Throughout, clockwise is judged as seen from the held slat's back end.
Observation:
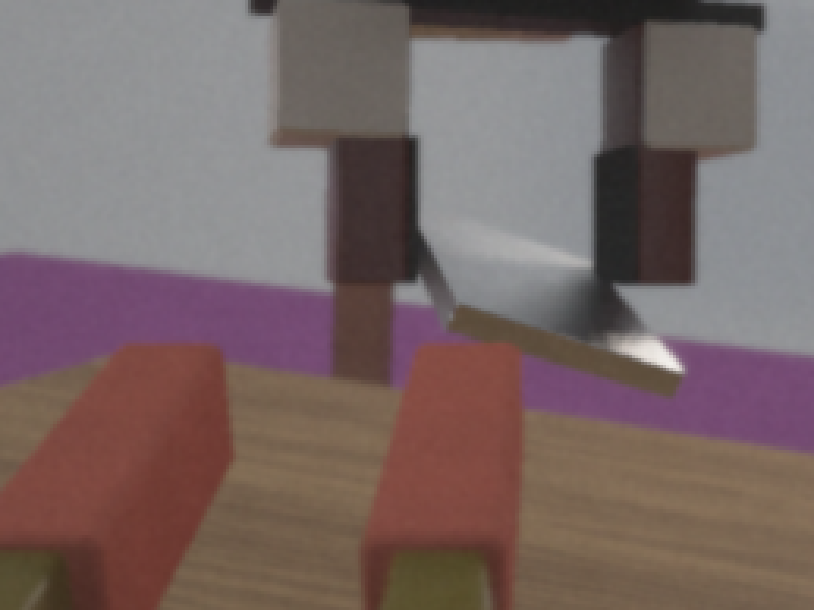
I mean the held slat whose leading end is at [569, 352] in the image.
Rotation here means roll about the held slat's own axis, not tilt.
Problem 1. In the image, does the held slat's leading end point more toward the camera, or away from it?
Toward
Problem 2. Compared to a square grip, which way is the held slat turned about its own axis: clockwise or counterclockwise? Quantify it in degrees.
Counterclockwise, 18°
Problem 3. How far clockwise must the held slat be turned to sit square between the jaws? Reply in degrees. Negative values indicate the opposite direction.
18
